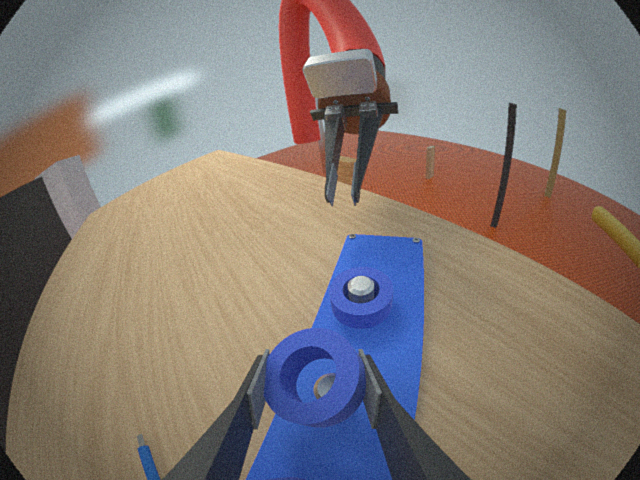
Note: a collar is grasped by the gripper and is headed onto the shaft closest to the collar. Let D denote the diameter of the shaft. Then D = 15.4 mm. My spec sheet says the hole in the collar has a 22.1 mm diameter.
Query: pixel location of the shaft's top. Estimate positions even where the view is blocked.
(330, 387)

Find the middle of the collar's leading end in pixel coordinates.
(321, 382)

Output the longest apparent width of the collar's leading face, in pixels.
91 px

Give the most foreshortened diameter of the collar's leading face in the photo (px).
82 px

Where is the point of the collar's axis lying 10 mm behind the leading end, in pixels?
(311, 376)

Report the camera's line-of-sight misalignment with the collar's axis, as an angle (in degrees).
26°

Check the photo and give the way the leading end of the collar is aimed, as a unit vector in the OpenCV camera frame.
[0.36, 0.72, 0.60]

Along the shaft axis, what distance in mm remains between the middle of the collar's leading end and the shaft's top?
5.2 mm

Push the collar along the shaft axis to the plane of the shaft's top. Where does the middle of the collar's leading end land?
(322, 386)

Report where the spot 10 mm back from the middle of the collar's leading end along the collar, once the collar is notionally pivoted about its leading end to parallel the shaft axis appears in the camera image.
(317, 374)

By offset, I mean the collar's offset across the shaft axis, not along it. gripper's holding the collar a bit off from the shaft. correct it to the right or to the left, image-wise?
to the right

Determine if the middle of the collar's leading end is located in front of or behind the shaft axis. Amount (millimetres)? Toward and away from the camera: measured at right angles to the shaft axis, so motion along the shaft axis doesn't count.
behind, 1.5 mm

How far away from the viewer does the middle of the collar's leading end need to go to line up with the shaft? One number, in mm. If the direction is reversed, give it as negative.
-1.5
